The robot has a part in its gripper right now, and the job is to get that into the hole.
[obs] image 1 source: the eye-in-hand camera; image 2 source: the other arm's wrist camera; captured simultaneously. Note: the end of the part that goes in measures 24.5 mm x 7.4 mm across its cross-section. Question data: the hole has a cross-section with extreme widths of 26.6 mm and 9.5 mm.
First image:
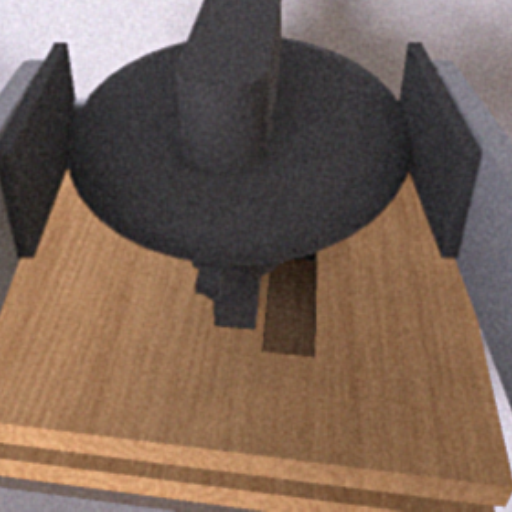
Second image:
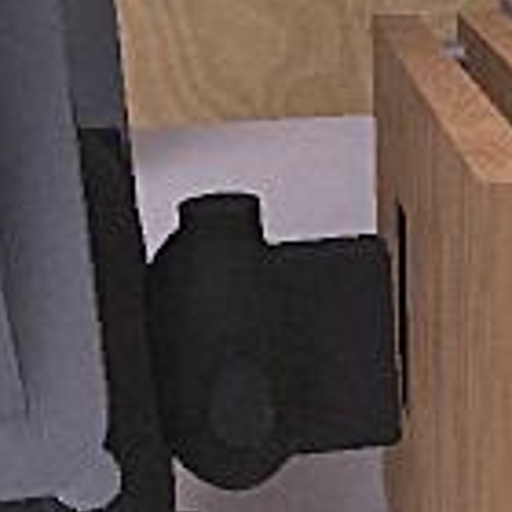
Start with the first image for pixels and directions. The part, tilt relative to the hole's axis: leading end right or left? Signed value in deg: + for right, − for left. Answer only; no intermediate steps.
1
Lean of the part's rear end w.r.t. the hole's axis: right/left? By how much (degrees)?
Left, 1°
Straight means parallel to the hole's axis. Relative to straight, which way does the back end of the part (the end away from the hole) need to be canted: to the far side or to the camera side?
Camera side
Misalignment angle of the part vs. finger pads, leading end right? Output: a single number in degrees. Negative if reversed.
1
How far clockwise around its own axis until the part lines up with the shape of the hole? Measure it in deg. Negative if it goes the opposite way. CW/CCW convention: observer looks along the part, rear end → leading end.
0
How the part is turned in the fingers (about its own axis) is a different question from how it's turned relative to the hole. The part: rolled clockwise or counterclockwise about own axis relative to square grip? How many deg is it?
Clockwise, 7°
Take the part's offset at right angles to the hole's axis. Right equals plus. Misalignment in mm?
-9.6 mm
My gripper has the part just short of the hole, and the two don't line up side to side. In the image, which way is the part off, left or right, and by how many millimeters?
Left, 9.6 mm
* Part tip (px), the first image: [242, 277]
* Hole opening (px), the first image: [292, 292]
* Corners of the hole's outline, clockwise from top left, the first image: [273, 238], [317, 241], [315, 357], [261, 351]
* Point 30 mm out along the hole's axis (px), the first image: [299, 176]
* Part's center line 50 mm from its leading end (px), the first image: [237, 50]
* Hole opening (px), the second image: [402, 309]
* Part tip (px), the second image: [392, 340]
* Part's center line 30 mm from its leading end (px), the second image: [145, 365]
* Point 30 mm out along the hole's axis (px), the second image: [165, 321]
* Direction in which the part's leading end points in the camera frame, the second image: [0.99, -0.11, 0.09]
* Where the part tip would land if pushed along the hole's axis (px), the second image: [411, 339]
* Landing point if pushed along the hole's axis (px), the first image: [242, 285]
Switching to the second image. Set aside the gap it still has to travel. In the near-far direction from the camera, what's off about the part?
It's too near the camera.
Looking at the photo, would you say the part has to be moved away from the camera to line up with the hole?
Yes
